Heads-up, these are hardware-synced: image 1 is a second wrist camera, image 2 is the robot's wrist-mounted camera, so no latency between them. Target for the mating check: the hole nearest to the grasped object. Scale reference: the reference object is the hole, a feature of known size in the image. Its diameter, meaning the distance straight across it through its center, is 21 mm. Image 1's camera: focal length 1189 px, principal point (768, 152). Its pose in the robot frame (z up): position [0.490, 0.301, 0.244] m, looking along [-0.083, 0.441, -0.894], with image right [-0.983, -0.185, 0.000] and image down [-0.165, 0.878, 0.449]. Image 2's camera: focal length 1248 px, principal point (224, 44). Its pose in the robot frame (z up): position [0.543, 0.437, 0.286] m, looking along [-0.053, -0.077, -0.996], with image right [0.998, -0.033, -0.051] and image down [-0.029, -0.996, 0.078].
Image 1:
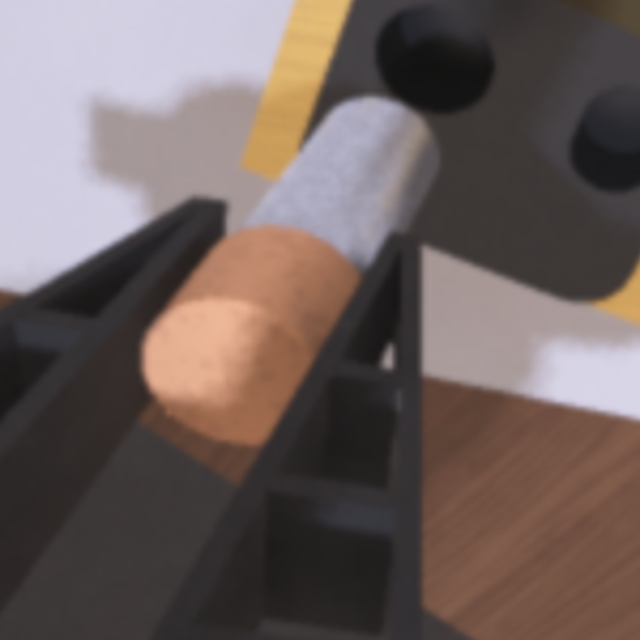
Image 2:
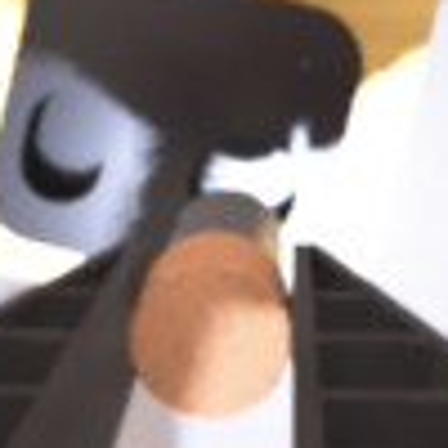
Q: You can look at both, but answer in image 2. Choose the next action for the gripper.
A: It's lined up and straight, so slide it straight in.
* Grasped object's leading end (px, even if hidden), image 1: (383, 146)
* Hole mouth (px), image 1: (434, 60)
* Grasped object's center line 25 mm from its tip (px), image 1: (327, 231)
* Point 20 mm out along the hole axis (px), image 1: (403, 107)
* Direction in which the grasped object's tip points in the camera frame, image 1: [0.00, -0.46, 0.89]
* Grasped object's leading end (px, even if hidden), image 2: (229, 238)
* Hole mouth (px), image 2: (243, 191)
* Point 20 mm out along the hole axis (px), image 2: (239, 213)
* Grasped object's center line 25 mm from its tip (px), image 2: (222, 276)
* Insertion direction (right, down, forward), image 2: [0.05, -0.08, 1.00]
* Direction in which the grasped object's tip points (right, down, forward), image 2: [0.05, -0.07, 1.00]
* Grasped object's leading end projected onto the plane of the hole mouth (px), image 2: (238, 195)
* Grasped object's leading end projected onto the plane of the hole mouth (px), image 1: (440, 57)
